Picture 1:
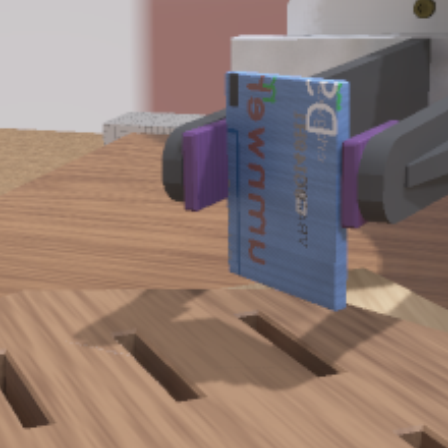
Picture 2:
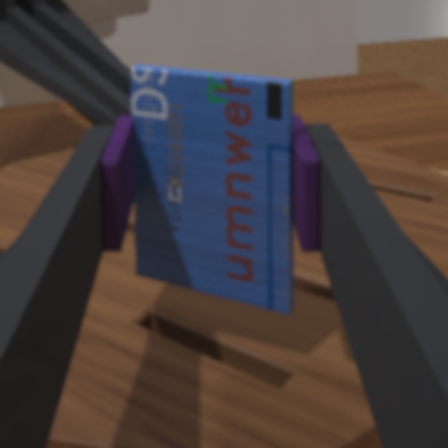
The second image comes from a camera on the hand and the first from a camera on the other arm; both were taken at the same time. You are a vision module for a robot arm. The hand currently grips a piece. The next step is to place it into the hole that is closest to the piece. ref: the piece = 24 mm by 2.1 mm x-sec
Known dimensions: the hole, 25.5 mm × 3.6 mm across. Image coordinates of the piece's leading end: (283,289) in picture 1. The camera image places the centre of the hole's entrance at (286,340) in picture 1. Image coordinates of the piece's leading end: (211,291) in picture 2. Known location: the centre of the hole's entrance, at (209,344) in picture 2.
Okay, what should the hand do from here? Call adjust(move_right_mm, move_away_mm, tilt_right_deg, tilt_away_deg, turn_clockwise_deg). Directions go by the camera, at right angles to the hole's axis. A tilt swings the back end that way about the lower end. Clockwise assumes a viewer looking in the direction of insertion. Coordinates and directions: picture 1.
adjust(0.6, -0.4, 2, -1, 11)
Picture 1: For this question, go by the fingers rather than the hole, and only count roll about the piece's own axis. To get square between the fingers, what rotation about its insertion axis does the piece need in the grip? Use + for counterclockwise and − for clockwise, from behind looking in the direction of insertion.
24°
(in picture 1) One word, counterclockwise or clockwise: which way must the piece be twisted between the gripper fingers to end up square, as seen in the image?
counterclockwise
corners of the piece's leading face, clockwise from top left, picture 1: (228,272), (239,270), (346,309), (334,312)
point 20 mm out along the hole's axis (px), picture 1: (289,214)
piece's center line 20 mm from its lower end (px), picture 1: (283,159)
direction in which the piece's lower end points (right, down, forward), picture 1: [0.07, 0.96, 0.27]
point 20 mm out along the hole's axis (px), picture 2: (202,211)
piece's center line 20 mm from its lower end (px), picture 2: (209,156)
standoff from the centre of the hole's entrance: 8.1 mm
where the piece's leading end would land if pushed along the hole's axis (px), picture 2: (213,344)
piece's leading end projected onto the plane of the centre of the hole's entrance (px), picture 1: (282,339)
